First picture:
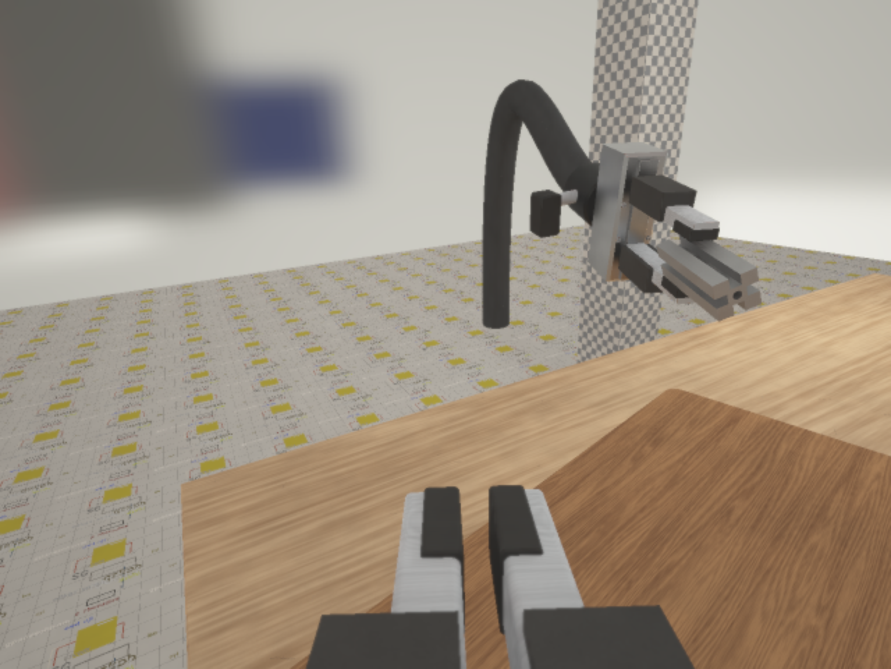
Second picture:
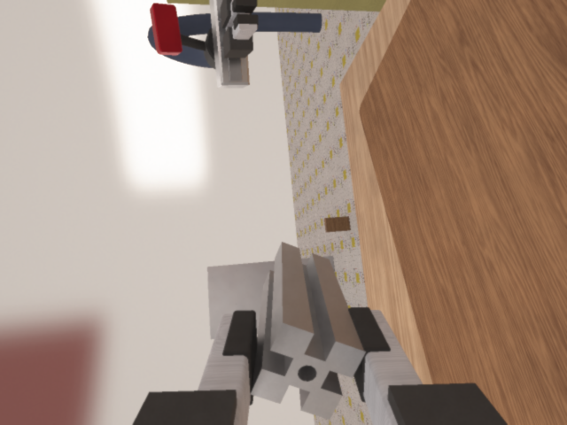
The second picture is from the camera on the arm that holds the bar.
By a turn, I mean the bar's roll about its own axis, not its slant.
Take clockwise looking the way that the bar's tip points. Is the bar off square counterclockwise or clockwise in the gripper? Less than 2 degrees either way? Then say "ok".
Clockwise
